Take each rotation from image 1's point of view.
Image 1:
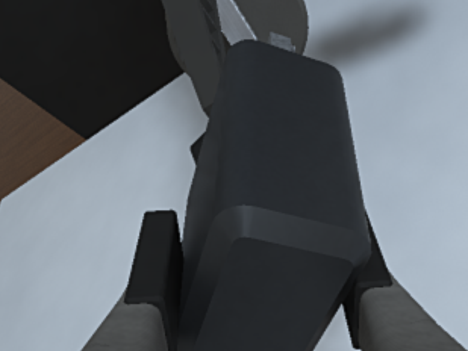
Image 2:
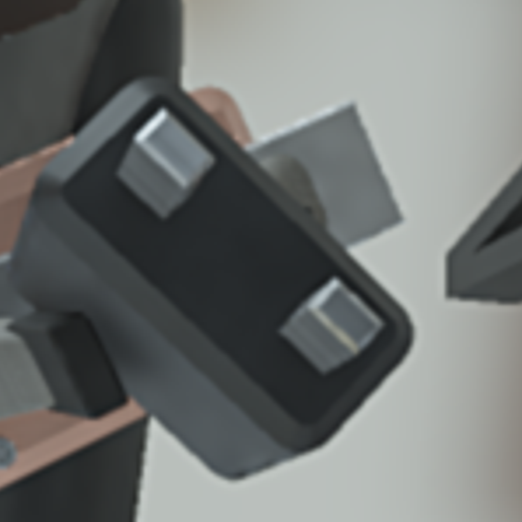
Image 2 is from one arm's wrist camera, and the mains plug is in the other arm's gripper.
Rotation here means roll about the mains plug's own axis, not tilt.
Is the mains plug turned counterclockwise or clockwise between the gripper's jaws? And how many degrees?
Clockwise, 19°
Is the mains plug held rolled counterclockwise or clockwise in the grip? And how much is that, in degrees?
Clockwise, 19°
